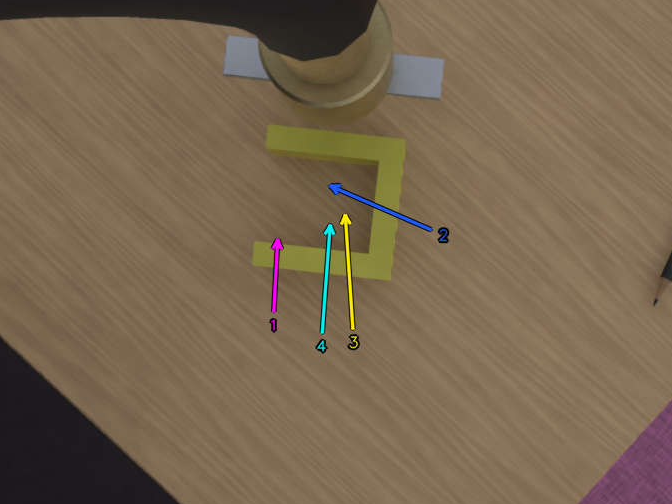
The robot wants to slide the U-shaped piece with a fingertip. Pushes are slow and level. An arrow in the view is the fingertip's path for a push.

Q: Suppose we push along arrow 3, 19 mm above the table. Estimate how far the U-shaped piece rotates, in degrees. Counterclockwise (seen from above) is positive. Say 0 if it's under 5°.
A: 0
